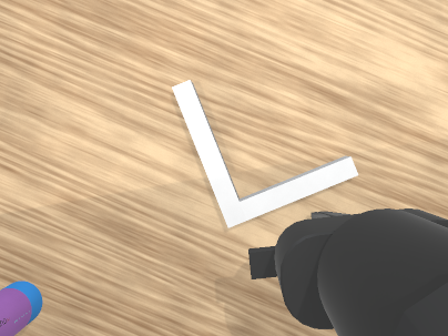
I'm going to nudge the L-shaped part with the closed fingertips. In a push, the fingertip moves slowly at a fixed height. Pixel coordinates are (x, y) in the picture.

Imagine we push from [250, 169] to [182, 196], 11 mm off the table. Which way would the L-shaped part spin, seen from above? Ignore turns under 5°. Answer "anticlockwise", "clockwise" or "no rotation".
no rotation
